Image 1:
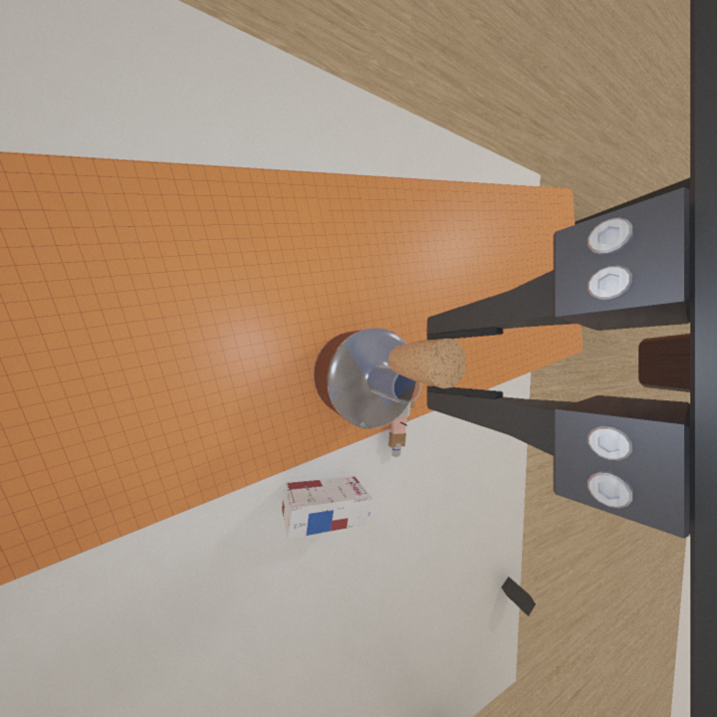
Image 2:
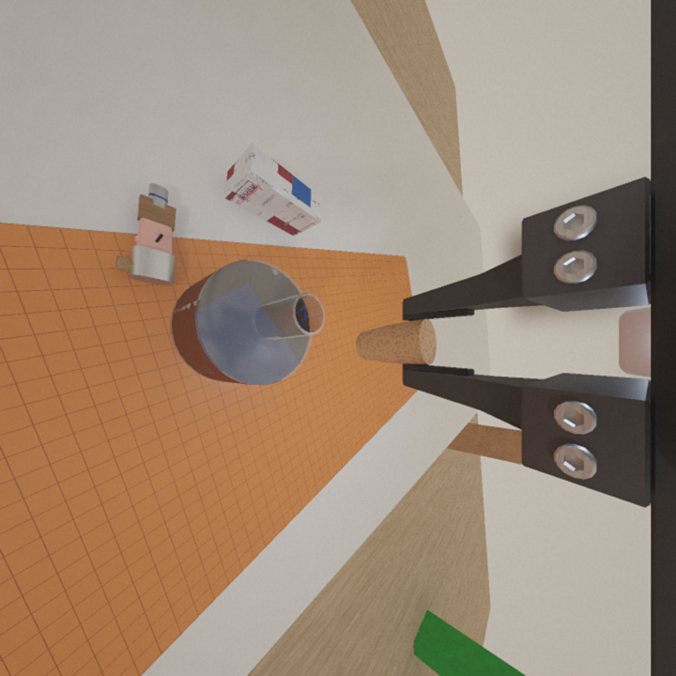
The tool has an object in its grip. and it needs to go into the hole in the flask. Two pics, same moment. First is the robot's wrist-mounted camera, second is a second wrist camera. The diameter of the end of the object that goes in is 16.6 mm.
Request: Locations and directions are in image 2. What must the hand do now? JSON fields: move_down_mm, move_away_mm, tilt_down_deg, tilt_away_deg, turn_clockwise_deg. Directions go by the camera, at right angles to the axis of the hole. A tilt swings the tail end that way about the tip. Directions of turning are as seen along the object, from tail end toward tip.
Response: {"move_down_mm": -17.5, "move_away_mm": -14.5, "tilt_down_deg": 0, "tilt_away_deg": 0, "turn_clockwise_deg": 0}
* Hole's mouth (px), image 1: [407, 386]
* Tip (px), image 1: [400, 359]
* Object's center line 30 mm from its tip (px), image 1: [447, 363]
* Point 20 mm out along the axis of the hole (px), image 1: [430, 392]
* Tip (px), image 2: [364, 345]
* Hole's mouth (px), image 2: [309, 313]
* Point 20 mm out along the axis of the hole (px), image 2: [343, 307]
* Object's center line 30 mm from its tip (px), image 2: [428, 341]
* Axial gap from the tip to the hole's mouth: 18.1 mm
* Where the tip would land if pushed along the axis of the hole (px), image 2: [335, 347]
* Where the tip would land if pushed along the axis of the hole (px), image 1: [381, 358]
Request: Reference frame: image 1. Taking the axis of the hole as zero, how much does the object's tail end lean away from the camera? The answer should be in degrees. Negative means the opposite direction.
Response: 0
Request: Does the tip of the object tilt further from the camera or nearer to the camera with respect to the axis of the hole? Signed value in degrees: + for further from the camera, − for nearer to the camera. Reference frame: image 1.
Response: 0
